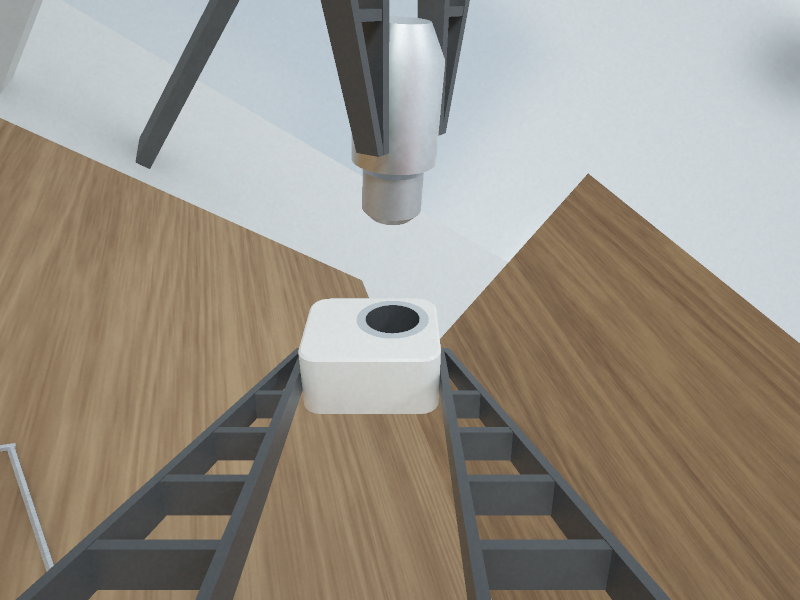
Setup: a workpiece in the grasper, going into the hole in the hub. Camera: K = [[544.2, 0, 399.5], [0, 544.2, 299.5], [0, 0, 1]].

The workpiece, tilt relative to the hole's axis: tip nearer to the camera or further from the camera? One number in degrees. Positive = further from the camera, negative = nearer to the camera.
4
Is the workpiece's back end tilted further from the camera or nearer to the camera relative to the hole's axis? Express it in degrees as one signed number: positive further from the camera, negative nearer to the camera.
-4
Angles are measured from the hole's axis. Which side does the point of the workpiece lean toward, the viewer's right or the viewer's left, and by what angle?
The viewer's left, 3°
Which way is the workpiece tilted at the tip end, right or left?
Left
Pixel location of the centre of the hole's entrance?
[392, 318]
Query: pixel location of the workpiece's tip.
[391, 216]
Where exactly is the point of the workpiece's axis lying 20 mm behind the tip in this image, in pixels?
[395, 133]
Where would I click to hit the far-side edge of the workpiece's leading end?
[391, 207]
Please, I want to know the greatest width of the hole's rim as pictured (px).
54 px
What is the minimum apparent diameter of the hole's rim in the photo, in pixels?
28 px
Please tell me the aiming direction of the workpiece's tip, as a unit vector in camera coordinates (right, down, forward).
[-0.05, 0.83, 0.55]
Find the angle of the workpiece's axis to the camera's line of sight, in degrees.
65°
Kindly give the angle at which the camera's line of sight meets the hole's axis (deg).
59°
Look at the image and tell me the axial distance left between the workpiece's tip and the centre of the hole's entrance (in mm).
29.1 mm
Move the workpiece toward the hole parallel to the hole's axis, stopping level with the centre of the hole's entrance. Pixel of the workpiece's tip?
[391, 318]
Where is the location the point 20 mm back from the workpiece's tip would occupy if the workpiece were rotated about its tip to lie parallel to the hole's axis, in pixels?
[390, 131]
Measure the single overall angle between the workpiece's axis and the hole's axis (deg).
5°
